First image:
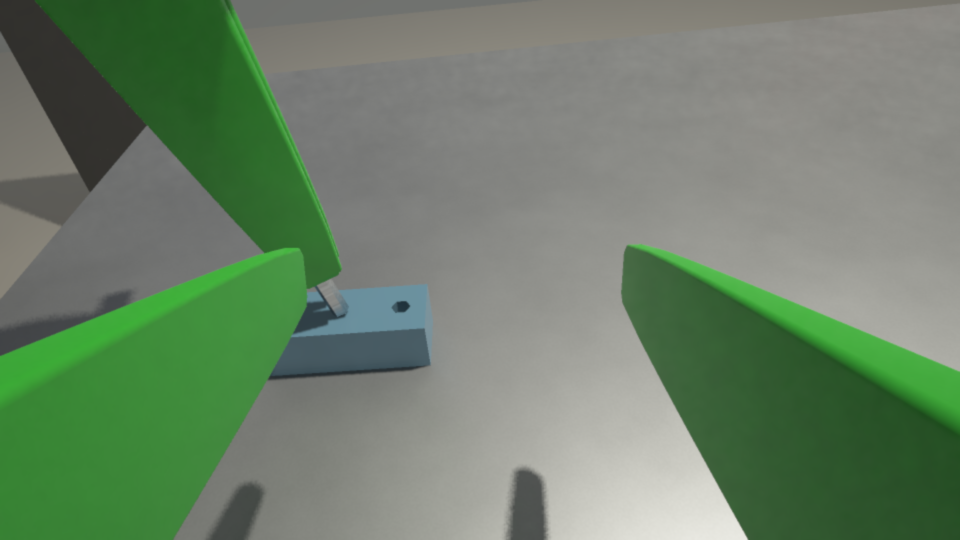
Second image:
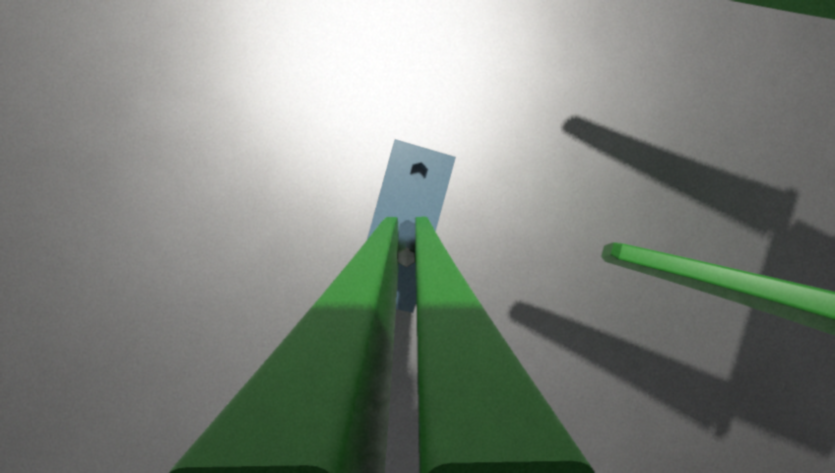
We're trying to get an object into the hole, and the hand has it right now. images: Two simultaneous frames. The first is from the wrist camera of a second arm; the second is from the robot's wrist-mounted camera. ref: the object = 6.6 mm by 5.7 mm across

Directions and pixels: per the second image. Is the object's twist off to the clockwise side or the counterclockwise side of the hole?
counterclockwise

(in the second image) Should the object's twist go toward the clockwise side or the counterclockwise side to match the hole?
clockwise

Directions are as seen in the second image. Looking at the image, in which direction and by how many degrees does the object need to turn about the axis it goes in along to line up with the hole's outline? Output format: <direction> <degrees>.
clockwise 17

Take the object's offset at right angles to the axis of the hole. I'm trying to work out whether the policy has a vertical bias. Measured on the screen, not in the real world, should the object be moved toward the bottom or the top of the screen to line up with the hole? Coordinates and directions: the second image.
Top

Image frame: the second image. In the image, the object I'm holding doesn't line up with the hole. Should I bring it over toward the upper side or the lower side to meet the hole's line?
upper

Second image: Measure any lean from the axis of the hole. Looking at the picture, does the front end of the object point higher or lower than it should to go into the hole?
higher

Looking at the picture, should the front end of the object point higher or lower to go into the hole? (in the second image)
lower

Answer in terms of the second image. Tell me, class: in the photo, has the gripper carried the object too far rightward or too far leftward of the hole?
It has carried it too far leftward.

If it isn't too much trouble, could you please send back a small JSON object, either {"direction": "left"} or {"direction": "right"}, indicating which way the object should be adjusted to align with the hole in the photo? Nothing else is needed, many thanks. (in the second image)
{"direction": "right"}

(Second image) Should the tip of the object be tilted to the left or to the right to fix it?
The tip should be tilted to the left.
